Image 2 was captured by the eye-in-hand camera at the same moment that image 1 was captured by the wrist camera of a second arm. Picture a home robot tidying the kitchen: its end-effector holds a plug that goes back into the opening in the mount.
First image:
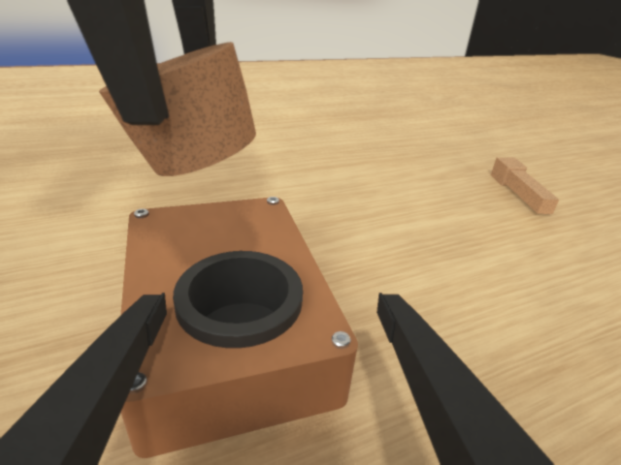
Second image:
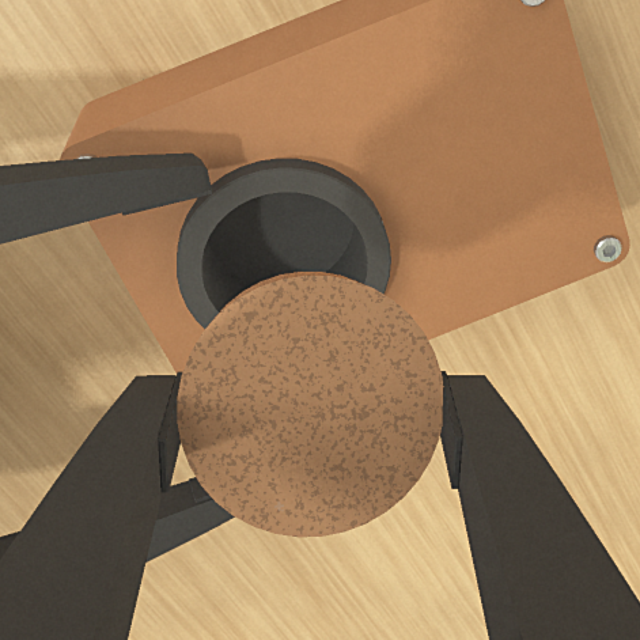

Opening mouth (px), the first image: (239,287)
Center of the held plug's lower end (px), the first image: (205,150)
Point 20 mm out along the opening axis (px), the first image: (237,240)
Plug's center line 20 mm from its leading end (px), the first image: (173,79)
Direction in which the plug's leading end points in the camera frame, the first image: [0.28, 0.81, 0.51]
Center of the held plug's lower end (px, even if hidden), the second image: (303,367)
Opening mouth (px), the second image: (285,268)
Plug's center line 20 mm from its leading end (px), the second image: (311,400)
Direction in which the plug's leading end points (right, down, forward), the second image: [-0.15, -0.09, 0.98]
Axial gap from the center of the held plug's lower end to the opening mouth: 49.9 mm
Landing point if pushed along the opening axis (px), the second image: (286,232)
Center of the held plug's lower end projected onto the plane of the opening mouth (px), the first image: (216,284)
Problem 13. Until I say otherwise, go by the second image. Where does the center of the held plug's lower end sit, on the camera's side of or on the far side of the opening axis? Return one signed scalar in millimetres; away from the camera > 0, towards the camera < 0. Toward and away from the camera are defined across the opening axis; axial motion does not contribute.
-8.1
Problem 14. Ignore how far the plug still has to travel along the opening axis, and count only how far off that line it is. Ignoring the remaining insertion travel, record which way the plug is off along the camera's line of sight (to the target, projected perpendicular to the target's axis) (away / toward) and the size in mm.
Toward, 8.1 mm
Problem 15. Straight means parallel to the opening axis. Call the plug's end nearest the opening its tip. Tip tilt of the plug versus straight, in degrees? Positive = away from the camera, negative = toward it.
+20°
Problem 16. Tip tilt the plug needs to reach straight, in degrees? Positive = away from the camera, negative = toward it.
-20°
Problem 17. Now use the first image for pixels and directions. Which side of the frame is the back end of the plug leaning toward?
Left
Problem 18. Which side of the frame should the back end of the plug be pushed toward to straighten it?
Right
